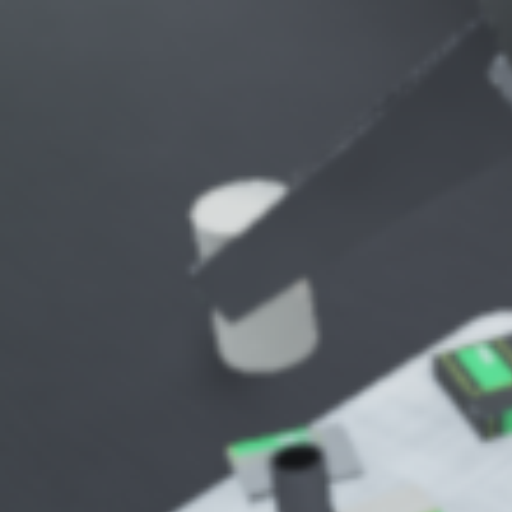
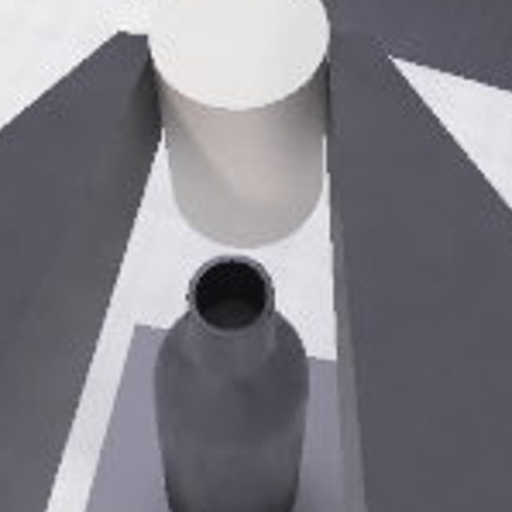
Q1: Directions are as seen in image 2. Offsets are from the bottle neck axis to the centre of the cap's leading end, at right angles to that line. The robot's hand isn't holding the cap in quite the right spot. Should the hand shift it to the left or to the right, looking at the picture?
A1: It should shift it to the left.
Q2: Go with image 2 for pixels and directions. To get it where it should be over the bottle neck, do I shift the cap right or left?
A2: left
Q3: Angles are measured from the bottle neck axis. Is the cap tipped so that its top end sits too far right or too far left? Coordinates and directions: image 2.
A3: left
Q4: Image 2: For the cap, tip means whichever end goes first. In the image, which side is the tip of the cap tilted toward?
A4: Right
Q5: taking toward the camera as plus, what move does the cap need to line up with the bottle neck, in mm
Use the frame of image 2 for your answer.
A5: +3.5 mm
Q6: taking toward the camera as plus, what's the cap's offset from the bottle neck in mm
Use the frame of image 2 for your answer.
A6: -3.5 mm
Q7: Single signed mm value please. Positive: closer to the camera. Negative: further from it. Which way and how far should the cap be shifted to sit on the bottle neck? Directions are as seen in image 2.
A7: 3.5
